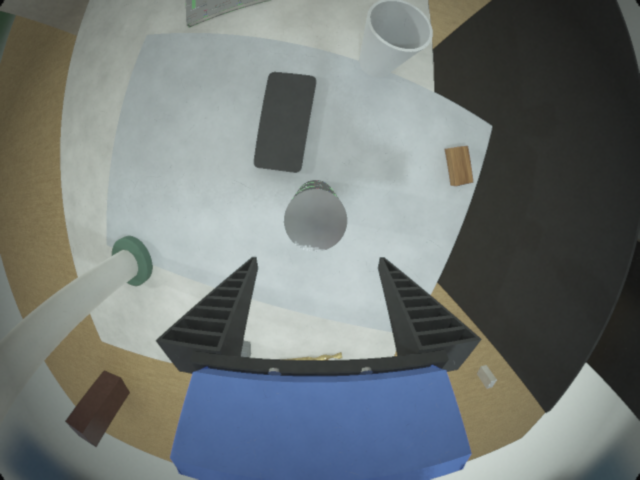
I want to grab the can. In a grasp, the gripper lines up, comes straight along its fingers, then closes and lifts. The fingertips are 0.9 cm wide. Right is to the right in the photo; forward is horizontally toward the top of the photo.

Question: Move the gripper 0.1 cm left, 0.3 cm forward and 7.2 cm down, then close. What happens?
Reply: It's held firmly, and lifts cleanly.

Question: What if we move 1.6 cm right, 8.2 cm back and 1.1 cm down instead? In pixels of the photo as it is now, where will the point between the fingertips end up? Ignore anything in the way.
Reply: [337, 347]

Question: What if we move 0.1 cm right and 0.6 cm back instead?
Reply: [320, 272]

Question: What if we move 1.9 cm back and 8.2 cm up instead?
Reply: [320, 388]

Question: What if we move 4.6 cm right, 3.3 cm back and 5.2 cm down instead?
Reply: [369, 273]
